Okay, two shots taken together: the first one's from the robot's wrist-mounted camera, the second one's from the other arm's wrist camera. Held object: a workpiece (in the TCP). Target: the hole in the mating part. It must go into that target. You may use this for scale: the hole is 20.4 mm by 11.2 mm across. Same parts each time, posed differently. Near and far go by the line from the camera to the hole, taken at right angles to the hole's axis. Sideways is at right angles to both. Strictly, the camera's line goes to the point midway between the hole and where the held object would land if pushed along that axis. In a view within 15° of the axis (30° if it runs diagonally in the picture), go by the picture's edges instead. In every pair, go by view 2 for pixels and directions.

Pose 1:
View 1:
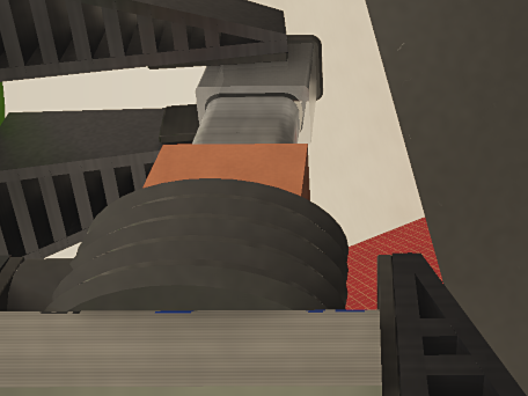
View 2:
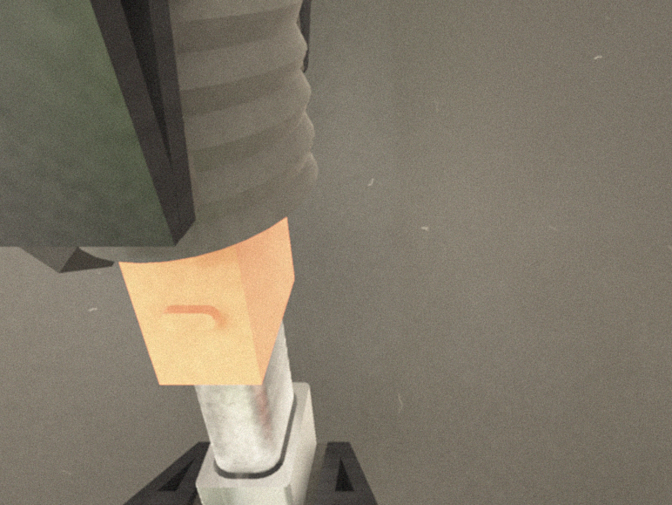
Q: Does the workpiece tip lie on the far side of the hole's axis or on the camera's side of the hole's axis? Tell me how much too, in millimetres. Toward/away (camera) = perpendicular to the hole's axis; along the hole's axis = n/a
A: 0.0 mm
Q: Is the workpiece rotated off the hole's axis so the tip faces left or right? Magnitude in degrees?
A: 0°
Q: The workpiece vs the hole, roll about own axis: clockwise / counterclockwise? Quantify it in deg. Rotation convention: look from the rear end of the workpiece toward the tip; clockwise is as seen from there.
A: 0°

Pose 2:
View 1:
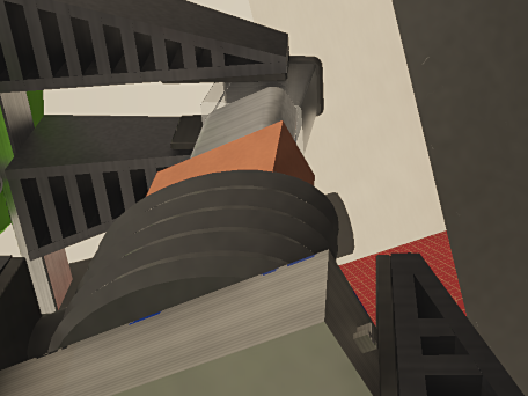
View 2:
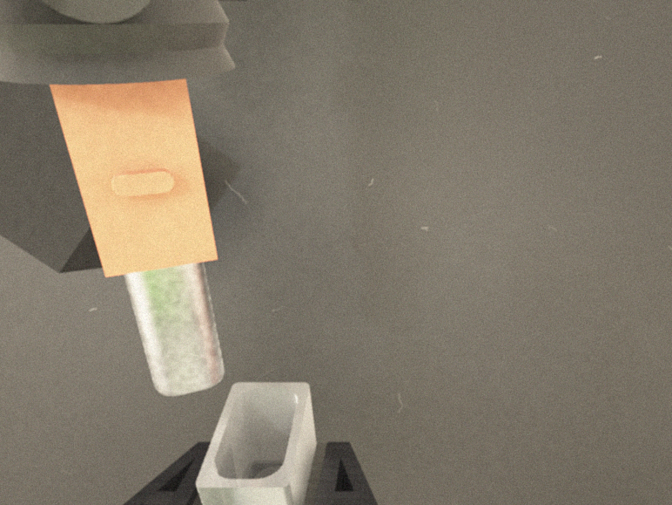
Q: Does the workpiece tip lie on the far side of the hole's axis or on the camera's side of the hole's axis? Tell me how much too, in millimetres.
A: far side, 7.4 mm
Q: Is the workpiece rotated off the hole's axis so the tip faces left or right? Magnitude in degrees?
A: left, 2°
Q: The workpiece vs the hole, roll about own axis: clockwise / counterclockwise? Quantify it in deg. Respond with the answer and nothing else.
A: counterclockwise, 24°

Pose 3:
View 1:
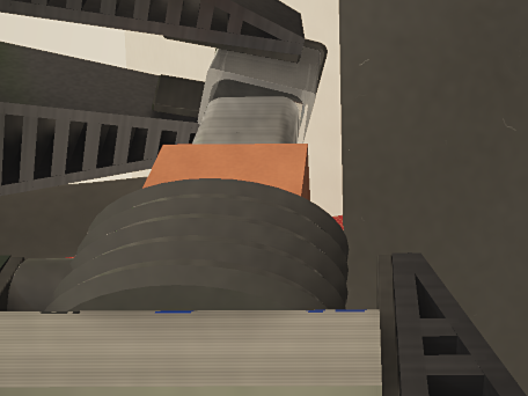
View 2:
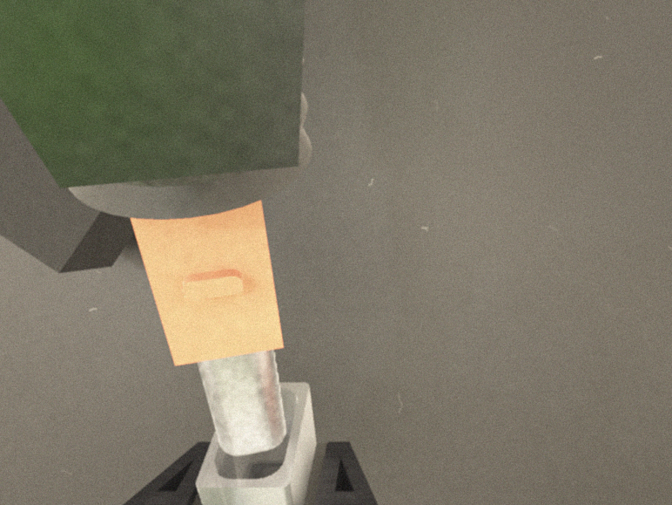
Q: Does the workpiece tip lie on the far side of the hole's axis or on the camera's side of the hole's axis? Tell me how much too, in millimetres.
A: far side, 0.2 mm
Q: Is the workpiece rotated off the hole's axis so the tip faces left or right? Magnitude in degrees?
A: 0°
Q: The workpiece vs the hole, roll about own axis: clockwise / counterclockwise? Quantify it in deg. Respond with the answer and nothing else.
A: counterclockwise, 16°
